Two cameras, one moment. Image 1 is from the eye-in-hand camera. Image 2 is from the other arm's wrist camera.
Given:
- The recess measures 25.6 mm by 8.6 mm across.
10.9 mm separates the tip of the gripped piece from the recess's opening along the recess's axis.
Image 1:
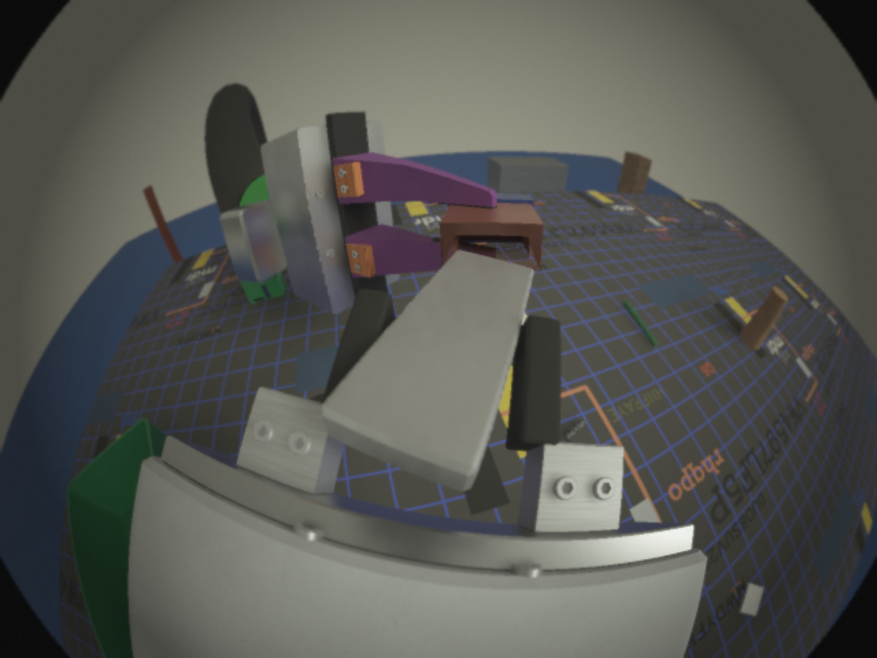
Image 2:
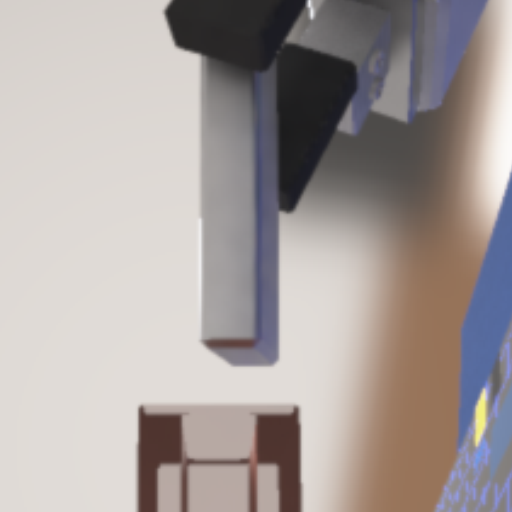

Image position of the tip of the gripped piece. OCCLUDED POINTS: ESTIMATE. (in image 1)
(493, 268)

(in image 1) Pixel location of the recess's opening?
(491, 247)

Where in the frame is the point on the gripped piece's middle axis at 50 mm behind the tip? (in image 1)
(433, 377)

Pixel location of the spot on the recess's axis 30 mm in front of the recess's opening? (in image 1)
(492, 286)

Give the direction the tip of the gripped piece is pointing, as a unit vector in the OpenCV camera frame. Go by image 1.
[0.35, -0.54, 0.76]

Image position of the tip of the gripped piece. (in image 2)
(242, 358)

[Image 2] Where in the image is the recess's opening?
(218, 439)

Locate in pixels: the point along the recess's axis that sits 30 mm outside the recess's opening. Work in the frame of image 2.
(218, 224)

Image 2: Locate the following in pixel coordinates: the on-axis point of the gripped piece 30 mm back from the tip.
(242, 139)

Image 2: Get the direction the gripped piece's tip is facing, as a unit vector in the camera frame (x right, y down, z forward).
[0.00, 1.00, -0.01]

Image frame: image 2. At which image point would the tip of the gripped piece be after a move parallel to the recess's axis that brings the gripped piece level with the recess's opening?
(243, 439)

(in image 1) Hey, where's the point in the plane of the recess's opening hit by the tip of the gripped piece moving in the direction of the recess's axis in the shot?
(492, 256)

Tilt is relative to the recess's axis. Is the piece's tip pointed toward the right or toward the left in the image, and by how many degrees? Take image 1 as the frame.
Toward the right, 12.0°

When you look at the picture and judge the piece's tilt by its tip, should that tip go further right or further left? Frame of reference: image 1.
The tip should go further left.

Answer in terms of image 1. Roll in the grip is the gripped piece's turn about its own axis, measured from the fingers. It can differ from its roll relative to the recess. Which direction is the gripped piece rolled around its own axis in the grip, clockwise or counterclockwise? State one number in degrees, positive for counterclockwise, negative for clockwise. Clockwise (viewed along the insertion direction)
0.3

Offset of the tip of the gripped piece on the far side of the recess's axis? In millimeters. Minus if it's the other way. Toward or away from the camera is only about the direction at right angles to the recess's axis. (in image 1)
3.2

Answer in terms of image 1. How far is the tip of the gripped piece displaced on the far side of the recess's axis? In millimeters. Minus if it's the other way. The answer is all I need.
3.2

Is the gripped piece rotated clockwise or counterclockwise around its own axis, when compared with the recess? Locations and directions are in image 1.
Clockwise
